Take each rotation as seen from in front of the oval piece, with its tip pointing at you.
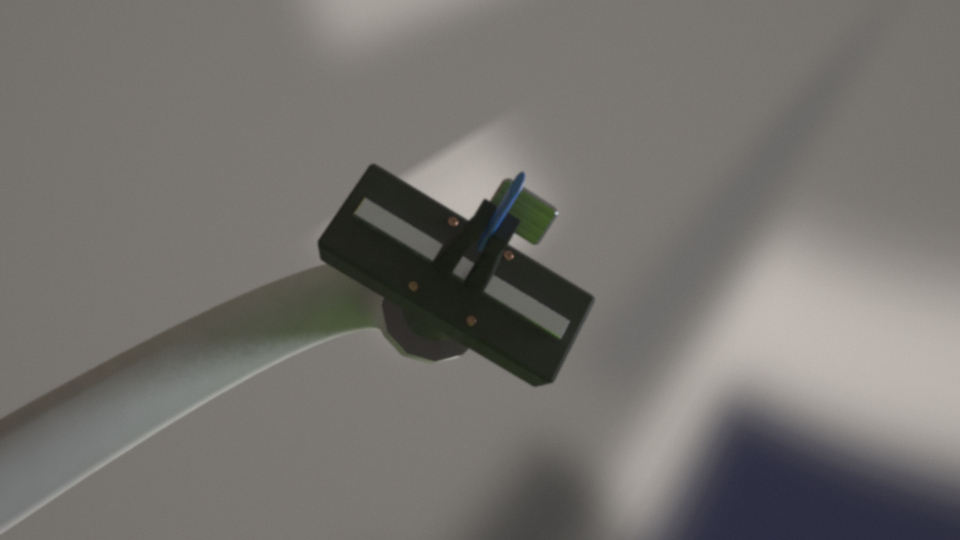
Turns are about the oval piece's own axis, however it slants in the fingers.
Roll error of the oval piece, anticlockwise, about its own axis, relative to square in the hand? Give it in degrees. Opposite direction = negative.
6
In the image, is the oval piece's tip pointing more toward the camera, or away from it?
toward
